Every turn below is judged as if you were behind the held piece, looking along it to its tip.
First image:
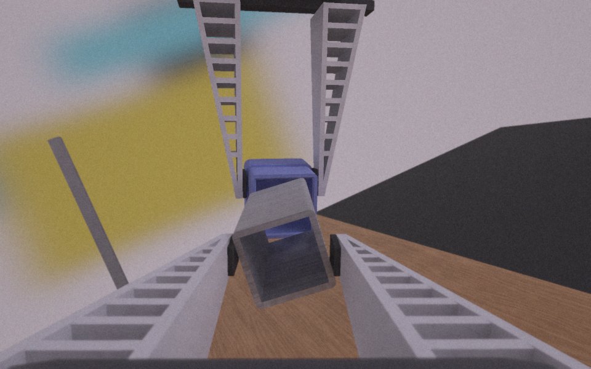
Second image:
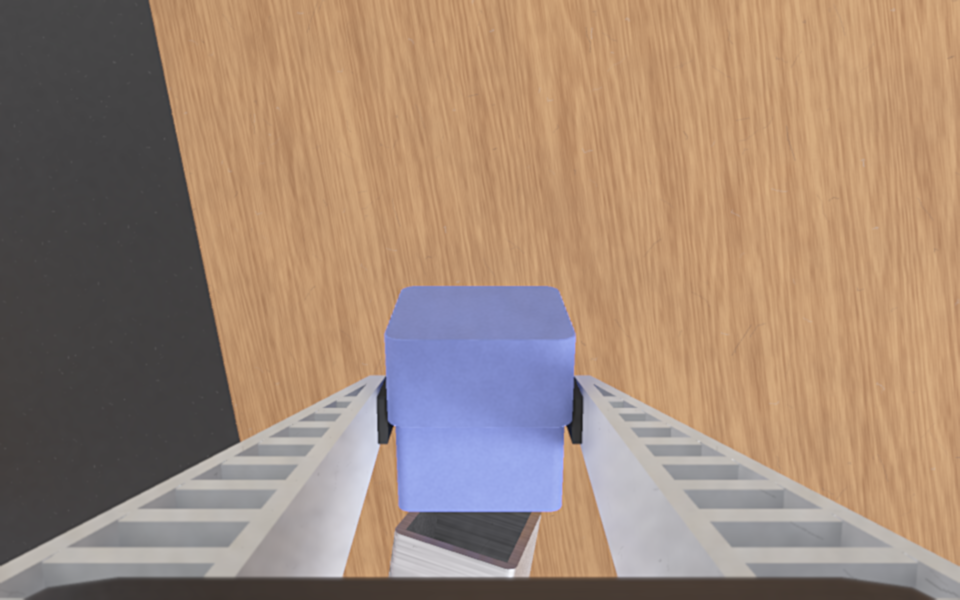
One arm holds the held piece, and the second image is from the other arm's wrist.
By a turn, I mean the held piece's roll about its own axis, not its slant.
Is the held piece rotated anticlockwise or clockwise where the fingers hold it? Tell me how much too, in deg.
Anticlockwise, 17.7°
